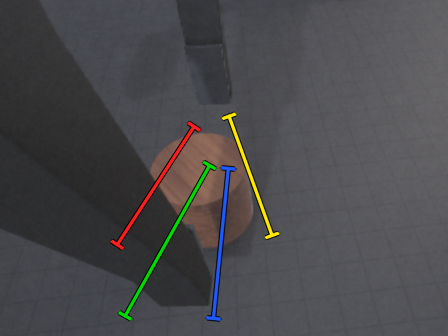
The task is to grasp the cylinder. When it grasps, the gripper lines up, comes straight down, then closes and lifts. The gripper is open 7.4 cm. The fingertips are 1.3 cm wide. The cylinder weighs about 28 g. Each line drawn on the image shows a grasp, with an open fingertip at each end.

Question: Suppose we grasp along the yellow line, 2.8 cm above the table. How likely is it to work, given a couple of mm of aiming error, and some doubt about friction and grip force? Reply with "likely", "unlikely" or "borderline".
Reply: unlikely
